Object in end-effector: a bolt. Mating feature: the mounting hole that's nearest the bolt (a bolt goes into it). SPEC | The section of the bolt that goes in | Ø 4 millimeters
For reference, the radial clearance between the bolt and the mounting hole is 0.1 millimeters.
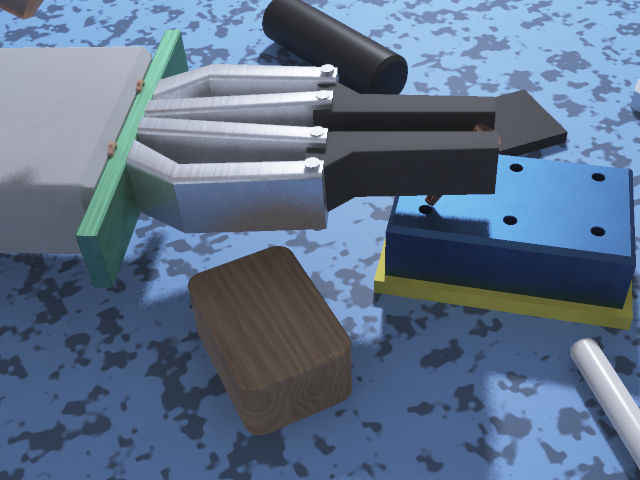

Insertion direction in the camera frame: [0.04, 0.72, 0.69]
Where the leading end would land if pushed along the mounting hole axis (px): (429, 206)
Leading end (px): (429, 201)
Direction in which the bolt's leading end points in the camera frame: [-0.48, 0.61, 0.63]
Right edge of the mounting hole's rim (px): (432, 209)
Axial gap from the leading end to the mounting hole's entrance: 0.0019 m
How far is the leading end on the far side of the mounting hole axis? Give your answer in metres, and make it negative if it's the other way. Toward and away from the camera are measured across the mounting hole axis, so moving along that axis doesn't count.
+0.0018
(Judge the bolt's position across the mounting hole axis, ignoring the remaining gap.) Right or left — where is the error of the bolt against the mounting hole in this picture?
Right
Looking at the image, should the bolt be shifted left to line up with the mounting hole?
Yes
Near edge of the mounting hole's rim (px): (425, 213)
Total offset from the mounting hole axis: 0.0021 m
